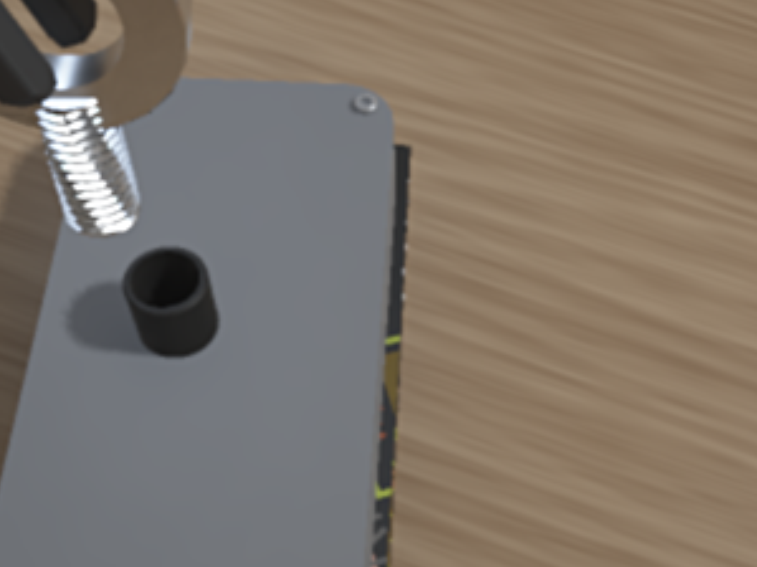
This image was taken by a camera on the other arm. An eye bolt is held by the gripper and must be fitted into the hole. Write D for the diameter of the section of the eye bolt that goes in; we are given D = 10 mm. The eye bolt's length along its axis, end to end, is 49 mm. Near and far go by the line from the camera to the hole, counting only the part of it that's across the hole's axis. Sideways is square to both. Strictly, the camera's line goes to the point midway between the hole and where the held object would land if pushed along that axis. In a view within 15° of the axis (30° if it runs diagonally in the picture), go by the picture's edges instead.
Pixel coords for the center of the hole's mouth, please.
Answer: [165, 279]

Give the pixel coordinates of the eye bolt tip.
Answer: [104, 212]

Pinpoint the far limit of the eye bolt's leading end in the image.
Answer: [97, 189]

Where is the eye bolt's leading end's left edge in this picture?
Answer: [68, 221]

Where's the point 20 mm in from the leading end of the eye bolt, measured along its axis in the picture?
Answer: [72, 96]

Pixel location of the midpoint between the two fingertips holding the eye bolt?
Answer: [60, 65]

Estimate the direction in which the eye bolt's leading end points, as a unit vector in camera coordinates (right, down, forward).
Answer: [-0.03, 0.61, 0.79]

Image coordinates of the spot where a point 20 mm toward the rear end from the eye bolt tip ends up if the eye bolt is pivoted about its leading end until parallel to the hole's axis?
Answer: [69, 110]

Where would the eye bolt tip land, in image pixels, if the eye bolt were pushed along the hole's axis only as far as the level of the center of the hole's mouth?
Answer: [144, 329]

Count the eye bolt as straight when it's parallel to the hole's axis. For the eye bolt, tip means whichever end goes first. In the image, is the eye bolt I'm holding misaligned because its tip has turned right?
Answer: No

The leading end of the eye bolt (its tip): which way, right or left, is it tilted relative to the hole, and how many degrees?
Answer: Left, 2°

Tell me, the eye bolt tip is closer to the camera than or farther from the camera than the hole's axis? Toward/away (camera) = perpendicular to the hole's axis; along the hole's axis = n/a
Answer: closer

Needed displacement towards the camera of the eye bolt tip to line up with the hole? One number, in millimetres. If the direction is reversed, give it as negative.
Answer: -8.2

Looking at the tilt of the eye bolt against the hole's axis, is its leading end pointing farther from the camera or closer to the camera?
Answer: closer
